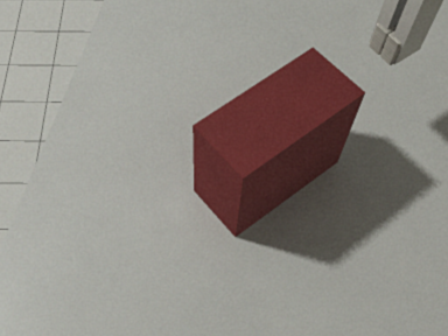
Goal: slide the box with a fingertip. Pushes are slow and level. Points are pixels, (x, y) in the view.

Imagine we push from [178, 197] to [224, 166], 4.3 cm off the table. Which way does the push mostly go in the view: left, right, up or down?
right

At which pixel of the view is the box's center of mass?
[272, 145]

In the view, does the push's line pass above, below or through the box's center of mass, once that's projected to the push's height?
Through it

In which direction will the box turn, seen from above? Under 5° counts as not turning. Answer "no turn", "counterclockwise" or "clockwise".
no turn
